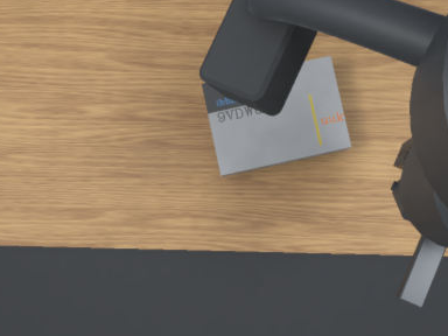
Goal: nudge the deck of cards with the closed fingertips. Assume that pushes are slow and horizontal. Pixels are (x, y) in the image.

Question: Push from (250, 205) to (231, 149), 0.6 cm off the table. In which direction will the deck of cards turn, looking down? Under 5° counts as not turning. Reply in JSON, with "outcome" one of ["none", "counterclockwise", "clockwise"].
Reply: {"outcome": "clockwise"}
